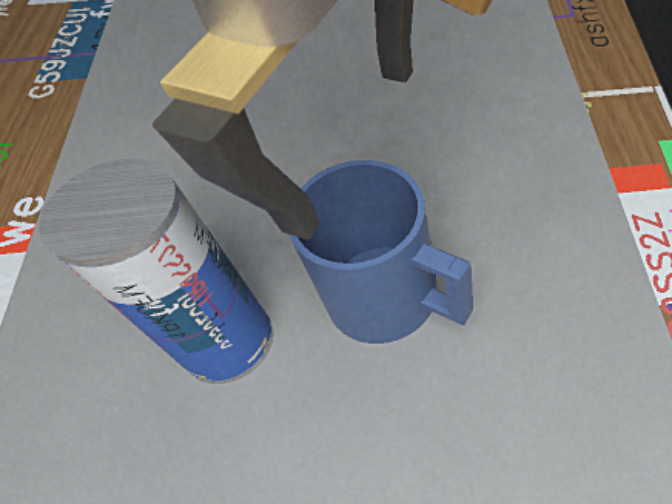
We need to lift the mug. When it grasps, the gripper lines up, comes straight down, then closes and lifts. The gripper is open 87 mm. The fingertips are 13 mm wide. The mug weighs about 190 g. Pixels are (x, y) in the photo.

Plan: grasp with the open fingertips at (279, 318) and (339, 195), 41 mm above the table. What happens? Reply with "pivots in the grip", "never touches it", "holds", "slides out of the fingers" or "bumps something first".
slides out of the fingers
